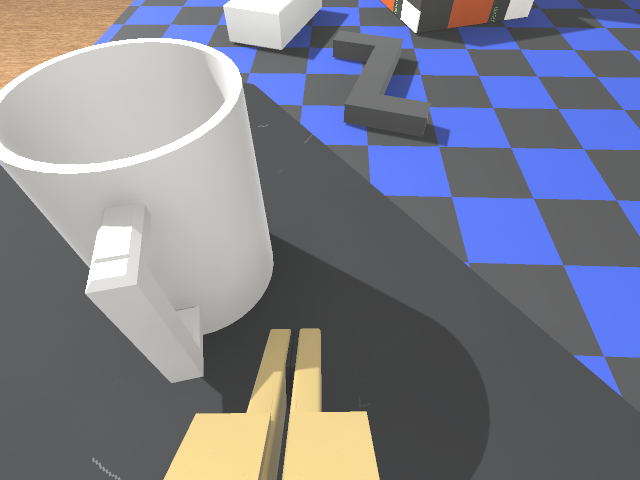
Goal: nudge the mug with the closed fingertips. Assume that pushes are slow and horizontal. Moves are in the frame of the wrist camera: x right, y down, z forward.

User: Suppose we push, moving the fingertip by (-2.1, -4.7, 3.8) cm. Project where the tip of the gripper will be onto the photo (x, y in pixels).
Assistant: (258, 228)

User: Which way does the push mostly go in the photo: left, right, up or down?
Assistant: up

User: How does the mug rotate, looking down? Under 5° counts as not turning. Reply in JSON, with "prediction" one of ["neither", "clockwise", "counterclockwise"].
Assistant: {"prediction": "counterclockwise"}
